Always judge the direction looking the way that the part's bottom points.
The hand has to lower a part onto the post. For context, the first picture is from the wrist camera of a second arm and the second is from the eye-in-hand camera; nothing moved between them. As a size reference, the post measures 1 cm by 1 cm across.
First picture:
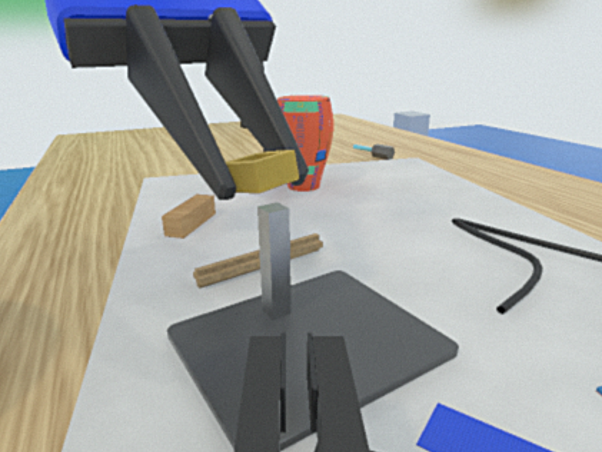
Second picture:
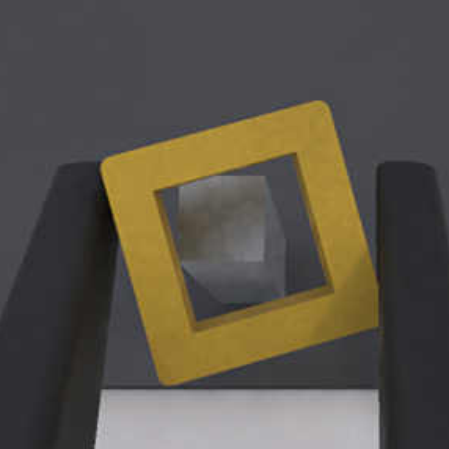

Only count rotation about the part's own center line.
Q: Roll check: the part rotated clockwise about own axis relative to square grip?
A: No
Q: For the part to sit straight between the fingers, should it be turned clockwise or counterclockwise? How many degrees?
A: 15° clockwise
